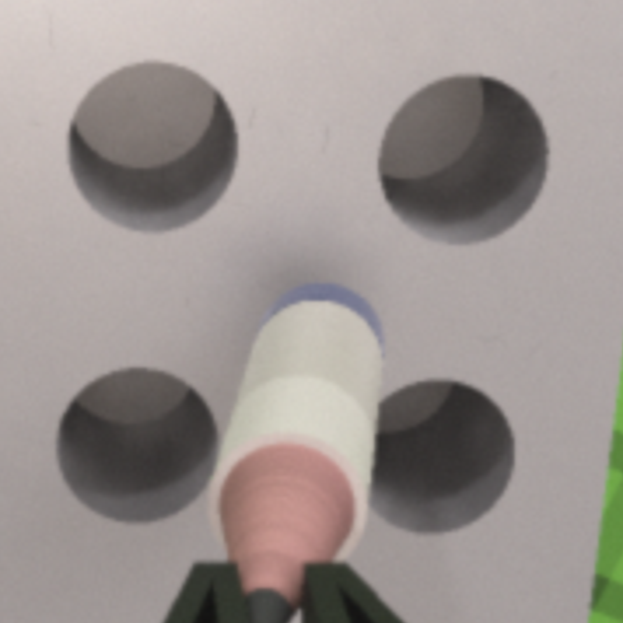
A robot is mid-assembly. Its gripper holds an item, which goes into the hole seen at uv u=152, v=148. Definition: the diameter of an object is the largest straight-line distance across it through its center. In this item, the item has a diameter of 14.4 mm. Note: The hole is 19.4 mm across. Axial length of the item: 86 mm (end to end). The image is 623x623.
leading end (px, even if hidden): (321, 342)
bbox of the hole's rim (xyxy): [67, 61, 237, 232]
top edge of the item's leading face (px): (322, 289)
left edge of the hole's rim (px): (67, 148)
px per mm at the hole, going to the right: 8.8
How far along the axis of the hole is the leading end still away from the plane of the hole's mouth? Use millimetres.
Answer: Hard to tell from nearly end-on: about 0 to 13 mm. A look from the side would help.
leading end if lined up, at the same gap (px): (155, 160)
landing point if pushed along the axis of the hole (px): (313, 324)
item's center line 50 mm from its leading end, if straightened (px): (379, 479)
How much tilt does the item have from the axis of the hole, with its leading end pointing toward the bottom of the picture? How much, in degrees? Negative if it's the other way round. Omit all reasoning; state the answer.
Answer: -1.7
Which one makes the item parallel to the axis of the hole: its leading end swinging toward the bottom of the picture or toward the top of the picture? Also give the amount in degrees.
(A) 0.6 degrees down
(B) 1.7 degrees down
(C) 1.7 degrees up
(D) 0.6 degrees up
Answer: B
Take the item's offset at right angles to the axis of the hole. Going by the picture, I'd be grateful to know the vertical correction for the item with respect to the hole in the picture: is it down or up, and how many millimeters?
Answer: Up, 21 mm
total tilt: 9.5 degrees
